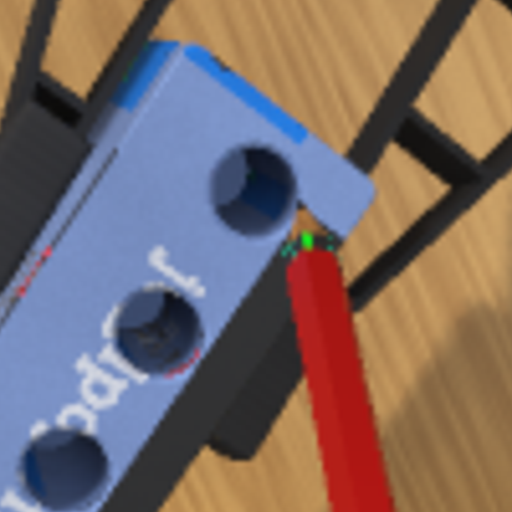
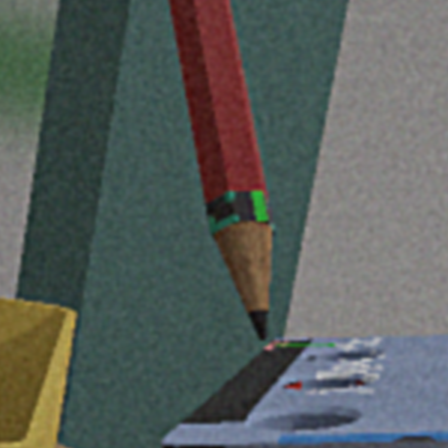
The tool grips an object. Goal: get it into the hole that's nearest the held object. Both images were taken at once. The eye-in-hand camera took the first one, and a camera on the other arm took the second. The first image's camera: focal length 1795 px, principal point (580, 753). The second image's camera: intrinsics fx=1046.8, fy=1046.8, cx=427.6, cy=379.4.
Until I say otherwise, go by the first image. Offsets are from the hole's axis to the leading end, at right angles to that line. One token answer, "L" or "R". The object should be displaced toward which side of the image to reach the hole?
L
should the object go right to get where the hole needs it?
no
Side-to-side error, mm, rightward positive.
4 mm
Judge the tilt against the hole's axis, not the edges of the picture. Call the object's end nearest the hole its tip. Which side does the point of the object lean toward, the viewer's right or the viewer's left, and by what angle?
The viewer's right, 5°
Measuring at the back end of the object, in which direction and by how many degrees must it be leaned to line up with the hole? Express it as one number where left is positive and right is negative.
-5°
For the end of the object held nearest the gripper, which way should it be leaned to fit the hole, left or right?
right
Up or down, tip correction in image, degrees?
Down 25°
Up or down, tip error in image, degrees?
Up 25°
